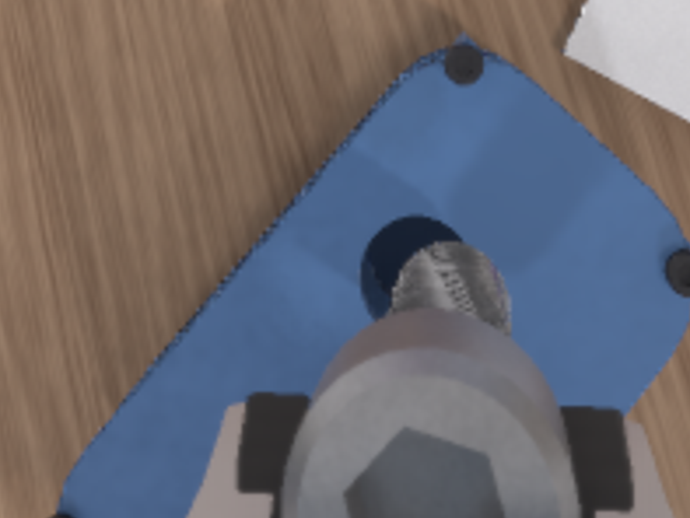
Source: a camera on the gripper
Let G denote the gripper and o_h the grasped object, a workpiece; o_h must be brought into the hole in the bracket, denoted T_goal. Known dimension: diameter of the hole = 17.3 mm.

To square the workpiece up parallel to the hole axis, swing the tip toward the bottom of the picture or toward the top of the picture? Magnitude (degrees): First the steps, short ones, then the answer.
Tip at (451, 300)
50 mm back along its center line: (436, 440)
If it were straight, that would be at (459, 431)
The difference has a component of 9.8 px toward the bottom of the picture
At about 11.81 px/mm, that's 9.8 / 11.81 = 0.8 mm
Its tail end leans asin(0.8 / 50) = 1° that way, so its tip points toward the top of the picture
So: Down, 1 deg
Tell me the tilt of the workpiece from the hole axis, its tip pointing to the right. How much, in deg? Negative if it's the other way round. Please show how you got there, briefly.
Tip at (451, 300)
50 mm back along its center line: (436, 440)
If it were straight, that would be at (459, 431)
The difference has a component of 23.3 px to the left
At about 10.43 px/mm, that's 23.3 / 10.43 = 2.2 mm
Its tail end leans asin(2.2 / 50) = 3° that way, so its tip points to the right
So: 3
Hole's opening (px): (417, 278)
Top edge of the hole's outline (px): (416, 215)
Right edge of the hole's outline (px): (476, 279)
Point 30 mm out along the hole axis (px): (414, 335)
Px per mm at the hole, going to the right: 6.8
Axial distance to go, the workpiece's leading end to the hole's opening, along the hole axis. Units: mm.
Can't tell exactly when looking along the axis: probably 9 to 29 mm. A side view would settle it.
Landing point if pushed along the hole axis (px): (450, 281)
